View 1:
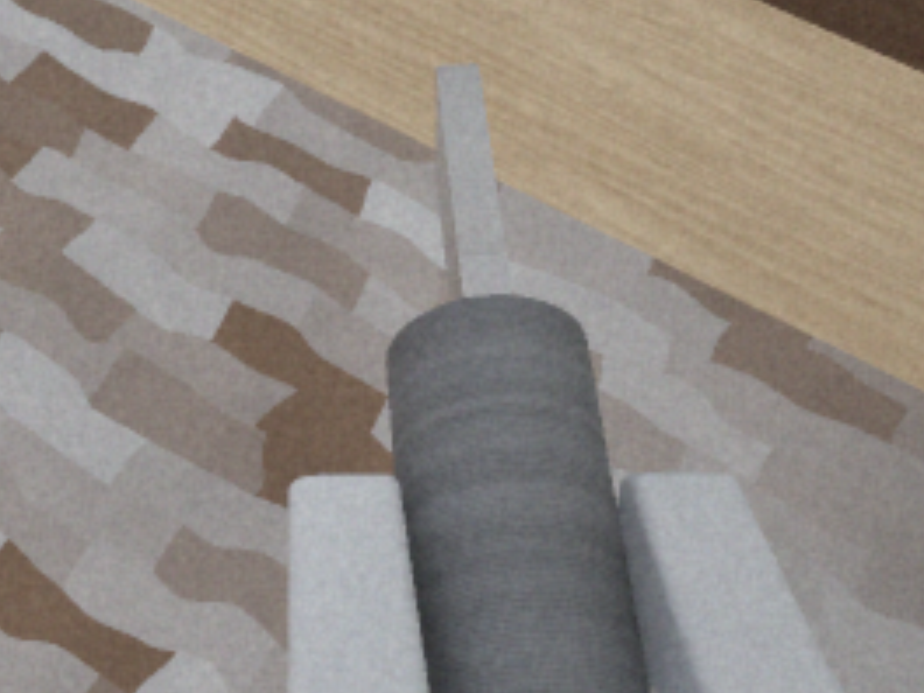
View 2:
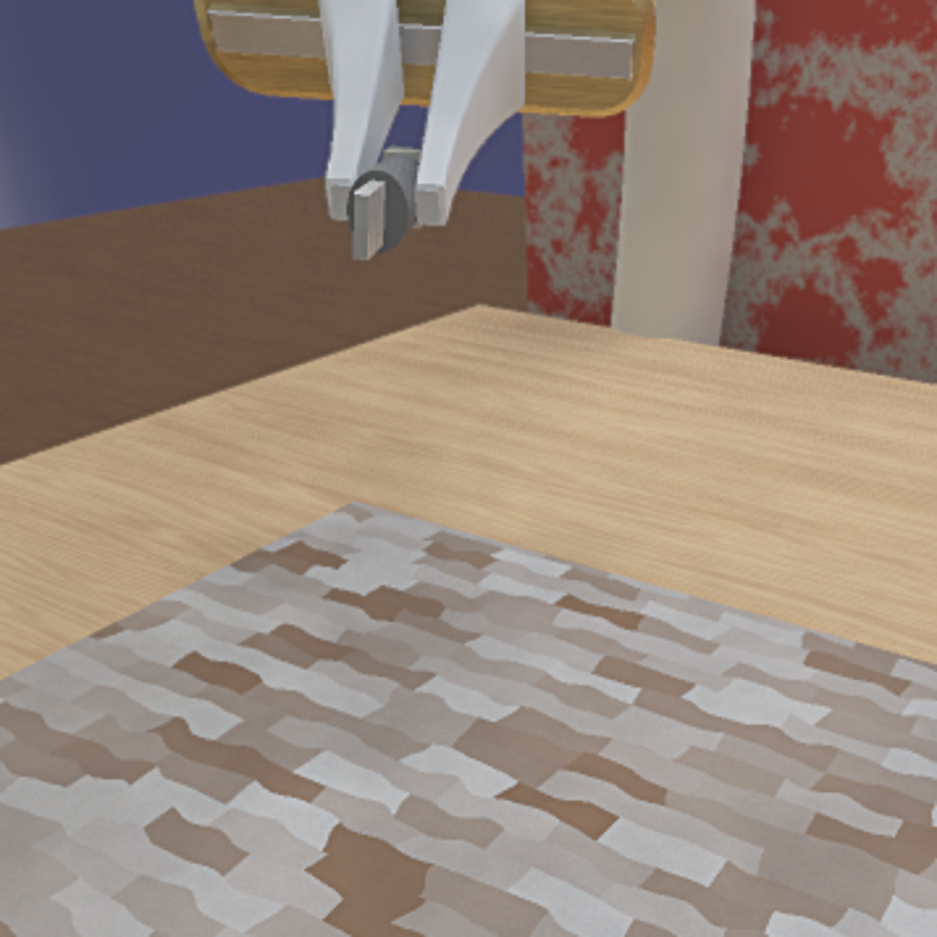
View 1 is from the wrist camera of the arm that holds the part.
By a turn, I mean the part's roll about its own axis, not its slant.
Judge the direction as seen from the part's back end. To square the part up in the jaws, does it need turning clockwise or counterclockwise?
Clockwise
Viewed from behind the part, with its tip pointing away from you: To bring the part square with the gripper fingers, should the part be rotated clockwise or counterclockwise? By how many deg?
Clockwise, 4.9 degrees
